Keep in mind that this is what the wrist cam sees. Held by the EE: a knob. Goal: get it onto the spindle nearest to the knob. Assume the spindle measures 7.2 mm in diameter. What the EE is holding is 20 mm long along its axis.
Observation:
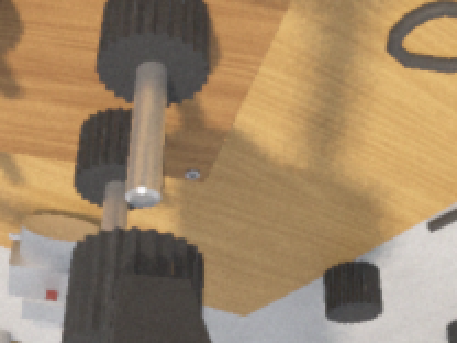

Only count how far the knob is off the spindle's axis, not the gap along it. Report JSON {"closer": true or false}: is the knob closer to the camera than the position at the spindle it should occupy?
{"closer": false}
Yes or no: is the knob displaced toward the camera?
No
